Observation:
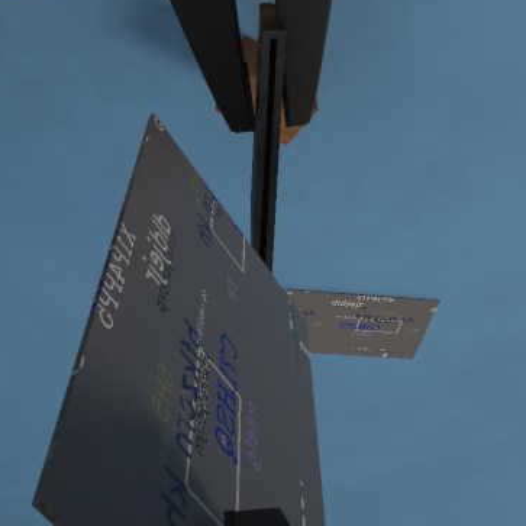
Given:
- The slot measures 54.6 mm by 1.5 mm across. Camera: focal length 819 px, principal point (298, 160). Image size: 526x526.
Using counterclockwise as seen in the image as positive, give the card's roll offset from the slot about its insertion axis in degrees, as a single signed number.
35

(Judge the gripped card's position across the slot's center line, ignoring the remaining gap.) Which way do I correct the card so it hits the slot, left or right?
right

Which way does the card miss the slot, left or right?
left

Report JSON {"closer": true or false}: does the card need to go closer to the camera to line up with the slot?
{"closer": true}

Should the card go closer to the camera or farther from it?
Closer

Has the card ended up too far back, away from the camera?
Yes

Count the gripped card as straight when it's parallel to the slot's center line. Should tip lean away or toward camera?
away

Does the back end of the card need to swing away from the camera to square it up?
No

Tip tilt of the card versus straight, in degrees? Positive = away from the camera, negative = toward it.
-7°
